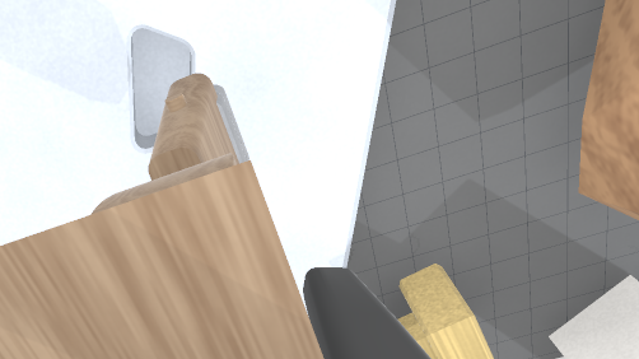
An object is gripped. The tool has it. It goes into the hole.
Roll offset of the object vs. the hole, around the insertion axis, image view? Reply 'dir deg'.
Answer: ccw 23

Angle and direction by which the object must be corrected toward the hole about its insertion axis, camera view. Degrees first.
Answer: 23° clockwise

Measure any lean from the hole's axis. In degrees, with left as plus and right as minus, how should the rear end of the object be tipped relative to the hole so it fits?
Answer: -7°

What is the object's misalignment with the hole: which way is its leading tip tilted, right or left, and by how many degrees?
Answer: Right, 7 degrees

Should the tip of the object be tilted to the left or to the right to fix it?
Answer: The tip should be tilted to the left.

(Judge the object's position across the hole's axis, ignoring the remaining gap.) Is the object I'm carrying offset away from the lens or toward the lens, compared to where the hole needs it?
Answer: It's offset away from the lens.

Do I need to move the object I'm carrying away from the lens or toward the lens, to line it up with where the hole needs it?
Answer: I need to move it toward the lens.

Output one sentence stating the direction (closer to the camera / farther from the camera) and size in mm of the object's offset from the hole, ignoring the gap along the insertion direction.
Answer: The object is 4.1 mm farther from the camera.

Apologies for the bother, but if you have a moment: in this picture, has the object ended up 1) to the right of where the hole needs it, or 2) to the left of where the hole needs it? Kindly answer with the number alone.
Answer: 1

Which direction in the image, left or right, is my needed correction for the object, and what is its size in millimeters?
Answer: Left, 9.4 mm

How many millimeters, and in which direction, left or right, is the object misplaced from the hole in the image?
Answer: 9.4 mm, right
